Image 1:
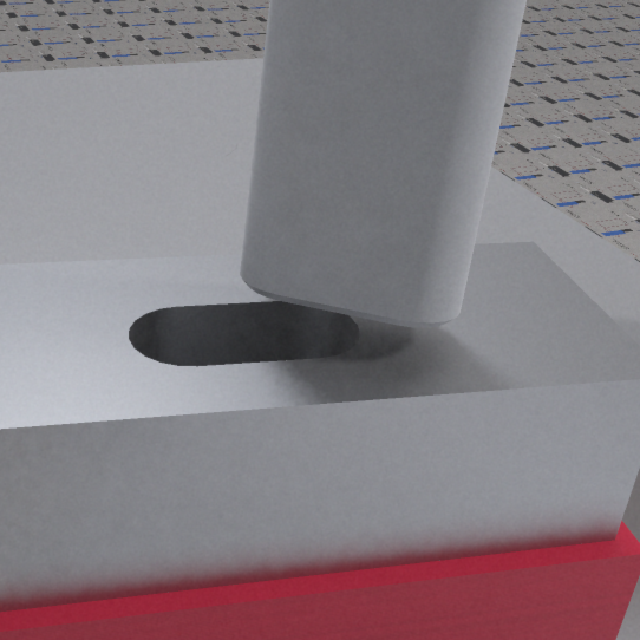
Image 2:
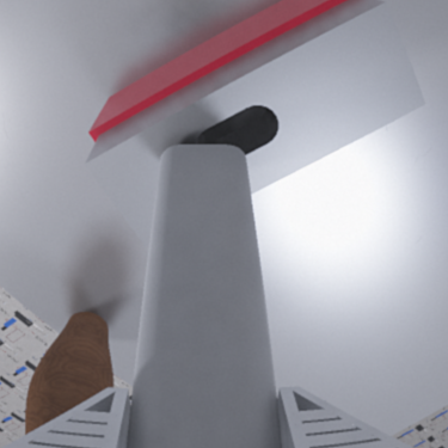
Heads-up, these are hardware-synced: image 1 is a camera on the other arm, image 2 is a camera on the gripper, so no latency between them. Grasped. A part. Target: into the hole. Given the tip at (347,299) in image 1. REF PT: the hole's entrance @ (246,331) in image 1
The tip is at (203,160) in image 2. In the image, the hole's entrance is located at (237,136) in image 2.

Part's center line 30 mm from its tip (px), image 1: (384,68)
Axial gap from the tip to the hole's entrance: 4 mm

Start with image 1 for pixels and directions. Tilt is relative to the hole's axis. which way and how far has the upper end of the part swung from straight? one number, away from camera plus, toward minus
+8°

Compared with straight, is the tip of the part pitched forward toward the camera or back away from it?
The tip is pitched forward toward the camera.

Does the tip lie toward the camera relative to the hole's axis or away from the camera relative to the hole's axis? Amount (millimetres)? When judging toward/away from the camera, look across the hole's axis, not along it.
Away, 5 mm

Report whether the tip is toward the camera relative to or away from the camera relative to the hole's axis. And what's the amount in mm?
Away, 5 mm
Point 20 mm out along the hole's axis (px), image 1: (255,189)
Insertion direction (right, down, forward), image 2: [0.00, -0.41, 0.91]
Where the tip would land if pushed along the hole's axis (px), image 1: (344,323)

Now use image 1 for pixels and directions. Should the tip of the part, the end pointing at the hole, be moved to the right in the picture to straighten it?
Yes

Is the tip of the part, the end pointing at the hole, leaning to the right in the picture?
No
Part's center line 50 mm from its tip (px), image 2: (204,265)
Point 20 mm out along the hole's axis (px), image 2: (242,160)

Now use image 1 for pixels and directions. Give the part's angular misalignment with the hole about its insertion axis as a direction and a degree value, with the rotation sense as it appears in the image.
clockwise 30 deg

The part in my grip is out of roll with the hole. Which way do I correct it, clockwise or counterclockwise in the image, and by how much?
Counterclockwise, by 30°.
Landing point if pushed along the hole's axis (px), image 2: (203,156)

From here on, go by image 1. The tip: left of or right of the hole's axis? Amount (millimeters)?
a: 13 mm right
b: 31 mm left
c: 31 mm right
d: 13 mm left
a

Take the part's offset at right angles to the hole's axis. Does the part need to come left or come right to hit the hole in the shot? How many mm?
Left, 13 mm
